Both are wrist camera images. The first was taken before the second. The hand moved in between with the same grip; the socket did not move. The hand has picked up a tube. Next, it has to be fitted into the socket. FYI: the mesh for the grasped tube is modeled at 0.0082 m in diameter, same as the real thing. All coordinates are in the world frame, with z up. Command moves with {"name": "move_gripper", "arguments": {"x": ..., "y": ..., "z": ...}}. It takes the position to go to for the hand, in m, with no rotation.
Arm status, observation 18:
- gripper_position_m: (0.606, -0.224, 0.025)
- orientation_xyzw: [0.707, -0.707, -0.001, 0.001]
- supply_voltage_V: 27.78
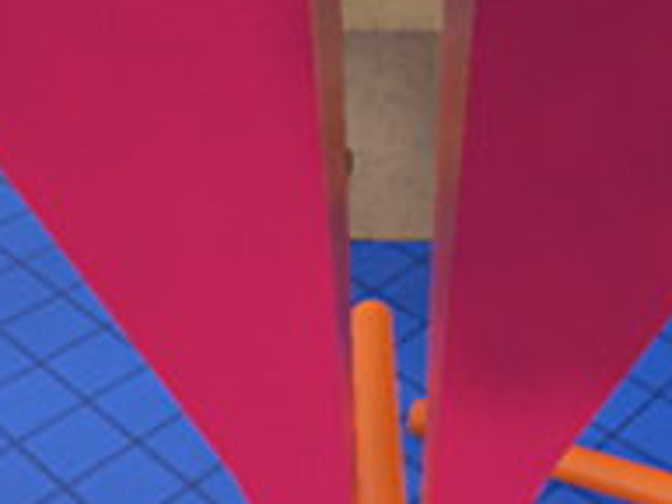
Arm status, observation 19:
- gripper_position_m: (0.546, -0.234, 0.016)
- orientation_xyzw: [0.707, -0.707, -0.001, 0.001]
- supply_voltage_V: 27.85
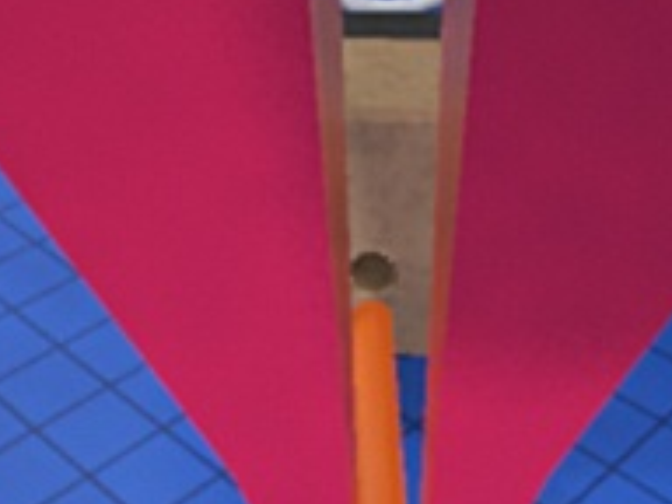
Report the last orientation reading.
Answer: [0.707, -0.707, -0.001, 0.001]
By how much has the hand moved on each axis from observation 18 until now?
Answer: (-0.060, -0.010, -0.009)
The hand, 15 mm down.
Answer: {"name": "move_gripper", "arguments": {"x": 0.546, "y": -0.234, "z": 0.001}}
